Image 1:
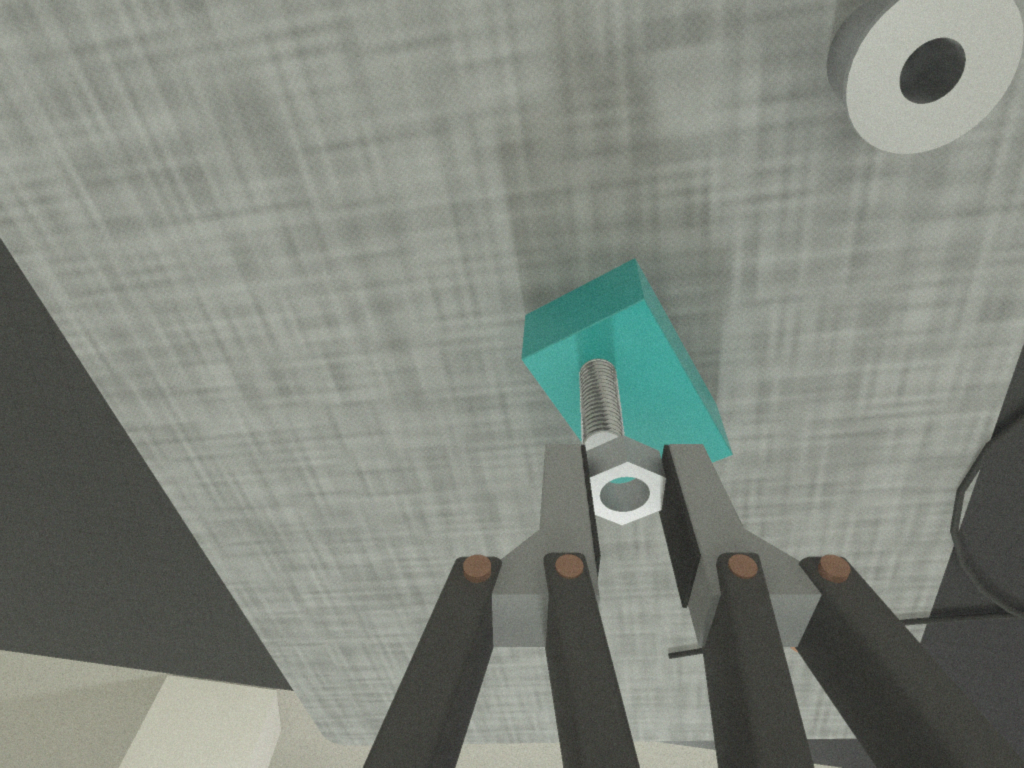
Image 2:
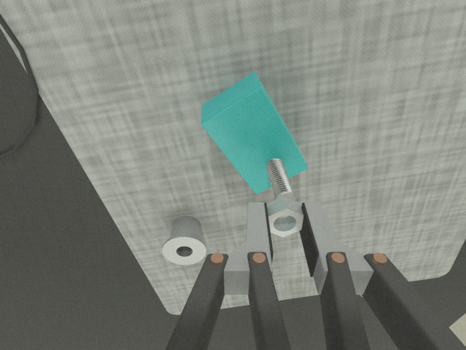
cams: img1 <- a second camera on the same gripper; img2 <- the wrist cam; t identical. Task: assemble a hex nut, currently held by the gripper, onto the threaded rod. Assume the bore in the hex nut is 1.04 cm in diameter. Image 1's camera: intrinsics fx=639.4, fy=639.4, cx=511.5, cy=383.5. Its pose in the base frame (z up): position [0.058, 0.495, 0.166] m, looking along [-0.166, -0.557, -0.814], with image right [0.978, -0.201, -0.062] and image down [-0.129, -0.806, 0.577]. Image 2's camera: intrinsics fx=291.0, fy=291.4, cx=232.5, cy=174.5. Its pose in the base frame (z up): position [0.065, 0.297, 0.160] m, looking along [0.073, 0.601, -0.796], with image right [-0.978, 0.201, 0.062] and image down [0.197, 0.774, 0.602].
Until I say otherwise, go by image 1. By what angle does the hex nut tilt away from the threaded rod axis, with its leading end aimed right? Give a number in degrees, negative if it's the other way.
-2

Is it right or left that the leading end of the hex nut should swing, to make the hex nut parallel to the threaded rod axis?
right
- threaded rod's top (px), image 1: x=603, y=447
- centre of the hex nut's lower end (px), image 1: x=620, y=466
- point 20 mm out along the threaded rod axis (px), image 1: x=609, y=513
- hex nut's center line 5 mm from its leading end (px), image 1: x=622, y=482
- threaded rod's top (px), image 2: x=285, y=200
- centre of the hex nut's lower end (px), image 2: x=281, y=210
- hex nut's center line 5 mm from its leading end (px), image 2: x=283, y=218
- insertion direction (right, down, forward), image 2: [-0.06, -0.60, 0.80]
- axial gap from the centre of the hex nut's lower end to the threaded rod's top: 6.6 mm
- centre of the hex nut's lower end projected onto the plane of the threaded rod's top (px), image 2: x=279, y=201
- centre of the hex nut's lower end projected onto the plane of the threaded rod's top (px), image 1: x=617, y=446

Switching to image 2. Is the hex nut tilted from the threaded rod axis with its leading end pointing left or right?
right

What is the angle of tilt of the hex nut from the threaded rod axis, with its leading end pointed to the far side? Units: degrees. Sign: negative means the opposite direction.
1
